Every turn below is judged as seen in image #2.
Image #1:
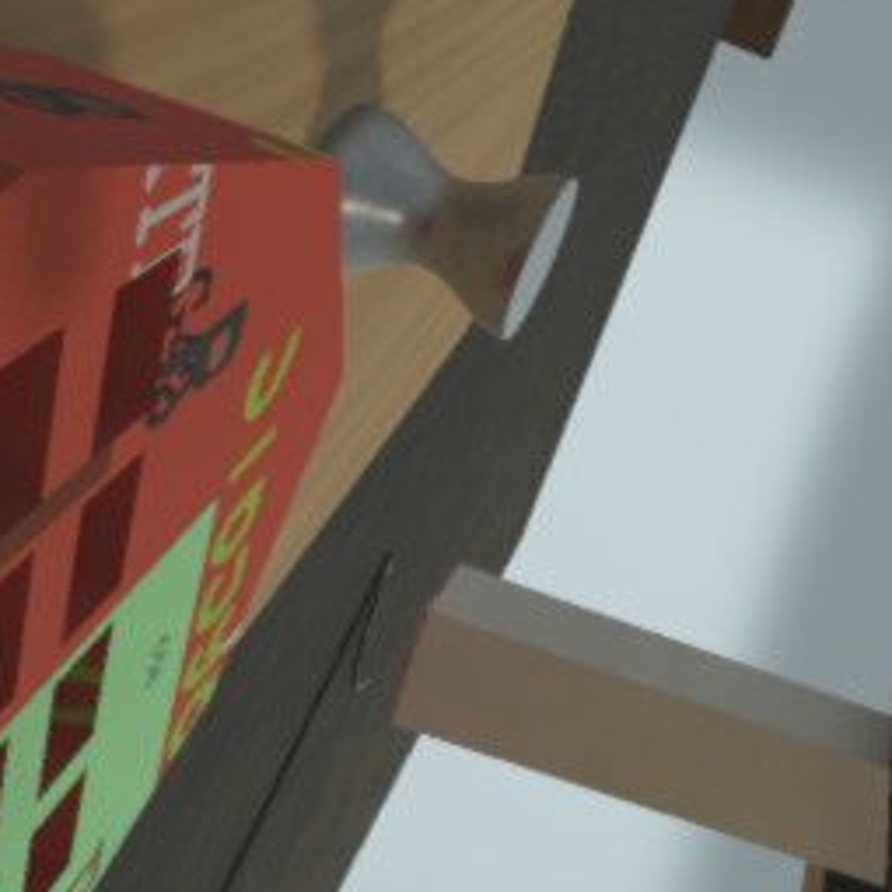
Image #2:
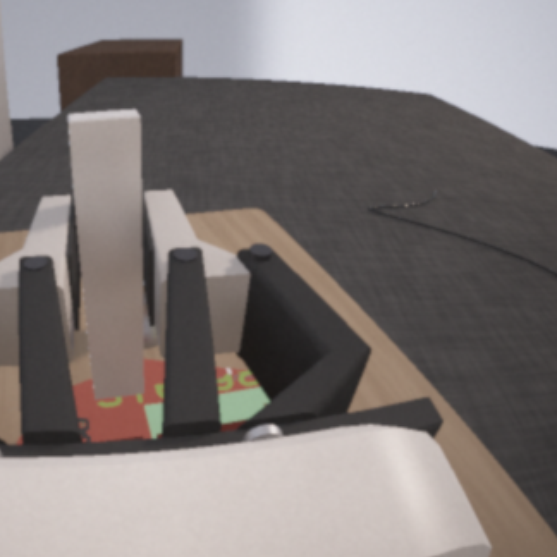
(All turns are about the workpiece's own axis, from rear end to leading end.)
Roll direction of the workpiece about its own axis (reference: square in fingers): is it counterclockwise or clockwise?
Counterclockwise
